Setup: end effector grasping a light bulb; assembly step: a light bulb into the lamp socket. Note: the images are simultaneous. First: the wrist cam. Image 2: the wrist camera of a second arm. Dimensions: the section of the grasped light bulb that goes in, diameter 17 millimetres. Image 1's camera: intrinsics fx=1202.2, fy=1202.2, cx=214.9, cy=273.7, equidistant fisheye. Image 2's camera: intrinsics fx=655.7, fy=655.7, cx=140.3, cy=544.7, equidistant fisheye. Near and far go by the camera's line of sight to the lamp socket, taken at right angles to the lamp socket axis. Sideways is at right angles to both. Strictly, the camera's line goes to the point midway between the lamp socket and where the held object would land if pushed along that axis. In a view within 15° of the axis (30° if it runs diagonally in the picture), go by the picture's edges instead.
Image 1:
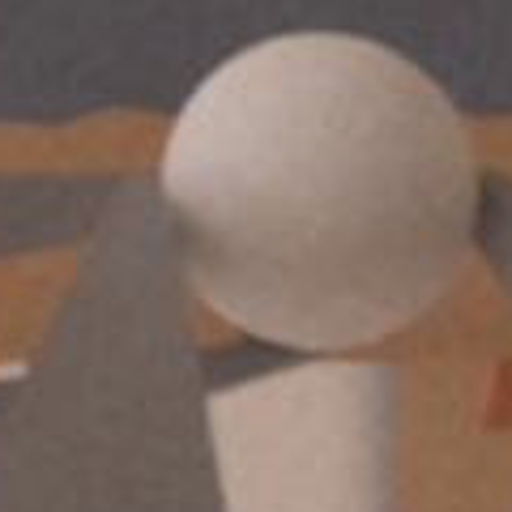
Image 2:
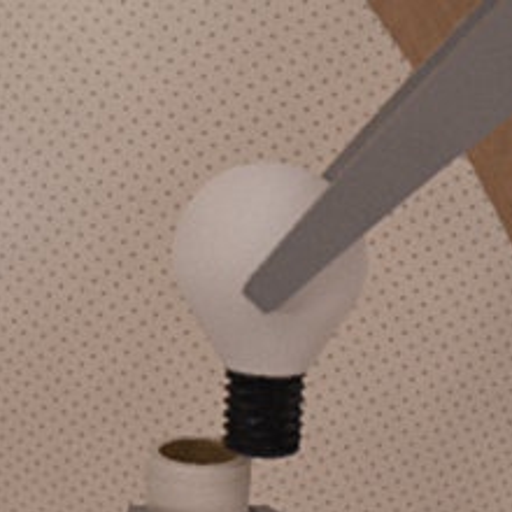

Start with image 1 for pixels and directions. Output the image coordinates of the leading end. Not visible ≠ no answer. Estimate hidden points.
(280, 300)

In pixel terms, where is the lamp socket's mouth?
(325, 229)

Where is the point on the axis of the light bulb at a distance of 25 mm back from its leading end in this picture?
(303, 236)

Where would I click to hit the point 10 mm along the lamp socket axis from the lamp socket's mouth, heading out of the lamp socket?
(335, 203)

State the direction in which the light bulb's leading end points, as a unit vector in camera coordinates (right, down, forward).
[-0.07, 0.35, 0.93]

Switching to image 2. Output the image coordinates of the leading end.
(261, 446)

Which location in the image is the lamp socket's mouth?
(198, 450)

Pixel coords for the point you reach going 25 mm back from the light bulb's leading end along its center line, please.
(267, 326)

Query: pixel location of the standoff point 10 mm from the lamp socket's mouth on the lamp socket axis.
(200, 407)

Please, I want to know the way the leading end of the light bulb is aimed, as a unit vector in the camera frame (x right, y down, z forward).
[0.01, 0.89, 0.46]

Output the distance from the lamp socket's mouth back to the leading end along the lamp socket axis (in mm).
4.6

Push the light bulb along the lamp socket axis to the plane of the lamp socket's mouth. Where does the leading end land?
(259, 467)

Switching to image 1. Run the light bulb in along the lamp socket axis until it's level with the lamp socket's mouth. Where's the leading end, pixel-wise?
(277, 310)

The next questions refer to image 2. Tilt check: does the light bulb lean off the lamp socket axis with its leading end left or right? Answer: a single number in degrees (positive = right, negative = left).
0

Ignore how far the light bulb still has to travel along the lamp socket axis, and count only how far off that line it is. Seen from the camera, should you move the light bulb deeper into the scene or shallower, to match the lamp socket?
Deeper
